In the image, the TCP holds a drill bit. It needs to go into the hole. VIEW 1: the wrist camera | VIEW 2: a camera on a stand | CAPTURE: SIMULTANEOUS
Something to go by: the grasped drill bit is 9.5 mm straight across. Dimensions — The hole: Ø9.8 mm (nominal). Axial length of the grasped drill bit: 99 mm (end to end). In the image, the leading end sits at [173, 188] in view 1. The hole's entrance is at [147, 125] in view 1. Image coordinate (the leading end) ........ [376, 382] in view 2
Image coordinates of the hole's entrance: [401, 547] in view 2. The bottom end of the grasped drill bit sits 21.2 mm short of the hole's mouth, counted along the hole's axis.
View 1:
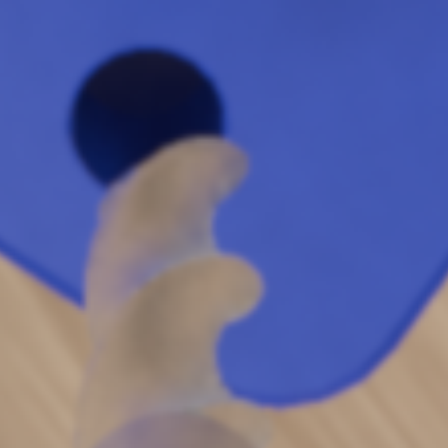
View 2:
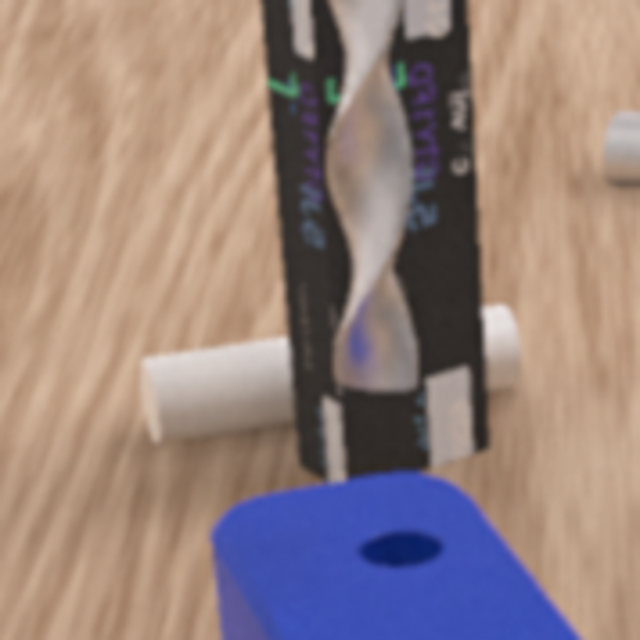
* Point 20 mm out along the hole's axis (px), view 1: [153, 201]
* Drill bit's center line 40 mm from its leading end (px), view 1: [174, 404]
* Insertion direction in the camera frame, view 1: [-0.02, -0.28, 0.96]
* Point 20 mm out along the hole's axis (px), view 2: [390, 391]
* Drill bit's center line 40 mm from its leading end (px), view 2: [365, 39]
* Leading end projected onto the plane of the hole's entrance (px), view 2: [387, 548]
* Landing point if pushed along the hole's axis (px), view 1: [165, 108]

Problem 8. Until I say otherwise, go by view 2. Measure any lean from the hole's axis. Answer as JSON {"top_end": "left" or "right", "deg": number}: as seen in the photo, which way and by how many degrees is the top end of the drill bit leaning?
{"top_end": "right", "deg": 1.9}

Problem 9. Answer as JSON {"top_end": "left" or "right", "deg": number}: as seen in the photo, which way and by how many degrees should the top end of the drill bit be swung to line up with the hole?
{"top_end": "left", "deg": 1.9}

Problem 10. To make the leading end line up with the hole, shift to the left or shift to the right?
Right

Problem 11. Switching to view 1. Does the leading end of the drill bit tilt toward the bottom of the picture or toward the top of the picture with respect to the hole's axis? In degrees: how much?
Up, 1.4 degrees
